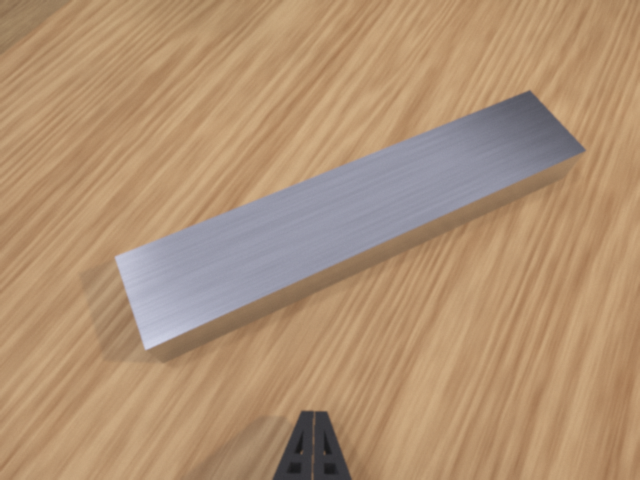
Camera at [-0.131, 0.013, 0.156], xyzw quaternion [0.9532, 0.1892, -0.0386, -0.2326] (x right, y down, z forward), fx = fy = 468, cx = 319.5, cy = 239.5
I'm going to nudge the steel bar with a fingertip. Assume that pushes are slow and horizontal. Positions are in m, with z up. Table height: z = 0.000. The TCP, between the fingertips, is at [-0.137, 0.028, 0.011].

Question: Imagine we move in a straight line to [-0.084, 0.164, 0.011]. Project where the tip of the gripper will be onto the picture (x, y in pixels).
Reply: [566, 138]

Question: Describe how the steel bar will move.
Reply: It slides, and turns counterclockwise by about 5° (seen from above).

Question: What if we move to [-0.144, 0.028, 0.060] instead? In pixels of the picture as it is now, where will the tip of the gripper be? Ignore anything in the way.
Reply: [278, 376]

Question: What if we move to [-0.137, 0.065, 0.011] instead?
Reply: [357, 307]
